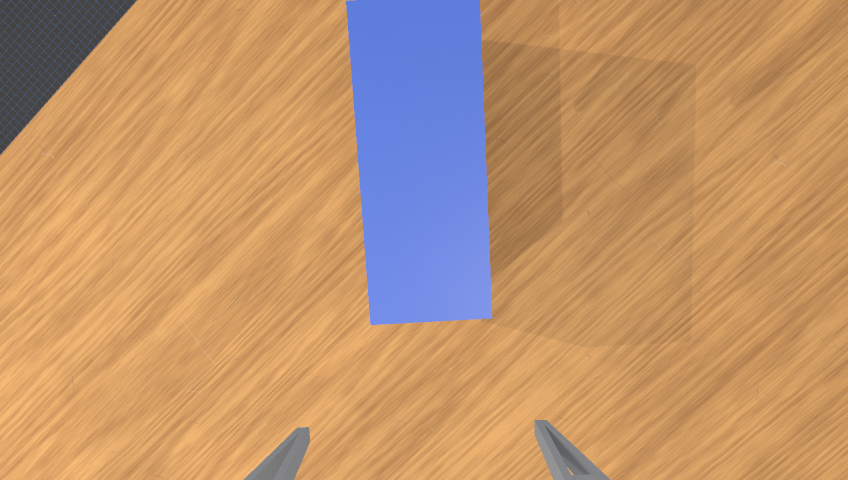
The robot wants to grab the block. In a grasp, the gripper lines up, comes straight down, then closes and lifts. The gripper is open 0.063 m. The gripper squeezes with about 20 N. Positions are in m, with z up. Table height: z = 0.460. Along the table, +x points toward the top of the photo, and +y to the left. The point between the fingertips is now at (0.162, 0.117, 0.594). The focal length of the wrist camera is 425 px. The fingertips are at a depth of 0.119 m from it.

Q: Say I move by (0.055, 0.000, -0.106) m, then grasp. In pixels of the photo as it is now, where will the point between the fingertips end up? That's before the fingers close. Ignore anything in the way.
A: (422, 213)

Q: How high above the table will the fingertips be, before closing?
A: 0.027 m

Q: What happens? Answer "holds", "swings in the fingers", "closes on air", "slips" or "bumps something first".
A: holds
